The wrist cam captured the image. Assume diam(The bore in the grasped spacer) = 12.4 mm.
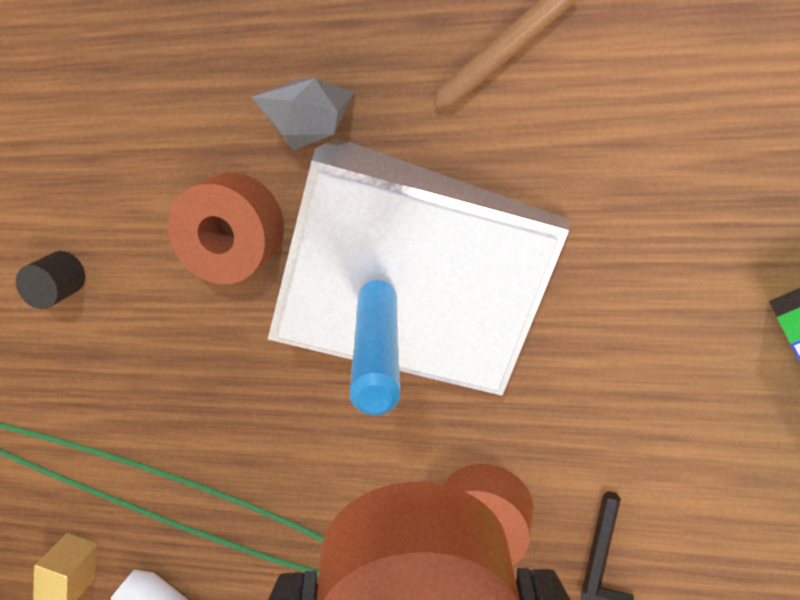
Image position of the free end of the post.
(374, 399)

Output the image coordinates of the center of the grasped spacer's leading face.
(414, 555)

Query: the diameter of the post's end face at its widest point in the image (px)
33

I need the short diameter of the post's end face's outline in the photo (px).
28

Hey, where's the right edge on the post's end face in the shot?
(391, 398)

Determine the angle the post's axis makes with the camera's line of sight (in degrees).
33

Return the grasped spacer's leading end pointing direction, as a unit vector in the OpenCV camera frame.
[-0.03, -0.43, 0.90]

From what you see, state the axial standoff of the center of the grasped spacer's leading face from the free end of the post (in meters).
0.048

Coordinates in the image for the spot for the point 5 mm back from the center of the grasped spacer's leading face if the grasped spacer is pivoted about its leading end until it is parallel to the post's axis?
(415, 576)

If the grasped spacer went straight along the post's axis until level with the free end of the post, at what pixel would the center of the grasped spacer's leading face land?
(408, 402)

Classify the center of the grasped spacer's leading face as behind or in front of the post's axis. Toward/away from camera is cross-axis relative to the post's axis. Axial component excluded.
Behind

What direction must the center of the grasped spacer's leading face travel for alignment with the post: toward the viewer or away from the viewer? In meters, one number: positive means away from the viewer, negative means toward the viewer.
-0.001

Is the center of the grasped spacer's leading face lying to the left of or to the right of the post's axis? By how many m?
0.008 m right

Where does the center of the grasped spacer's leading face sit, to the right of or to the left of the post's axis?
Right
